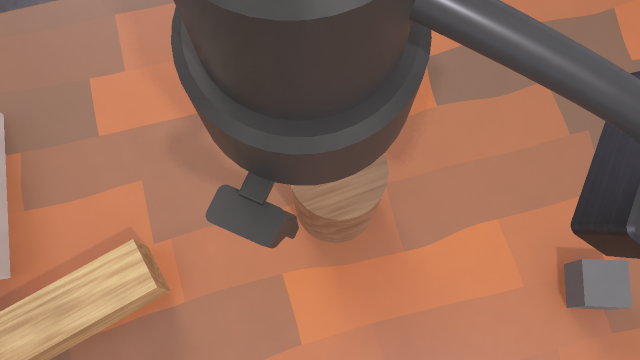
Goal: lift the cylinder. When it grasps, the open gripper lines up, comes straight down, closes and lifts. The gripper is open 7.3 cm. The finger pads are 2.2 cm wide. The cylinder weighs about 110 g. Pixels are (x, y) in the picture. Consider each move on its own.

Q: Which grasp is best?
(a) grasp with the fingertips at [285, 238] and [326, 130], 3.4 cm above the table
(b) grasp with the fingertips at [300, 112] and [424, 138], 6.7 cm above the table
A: (a)
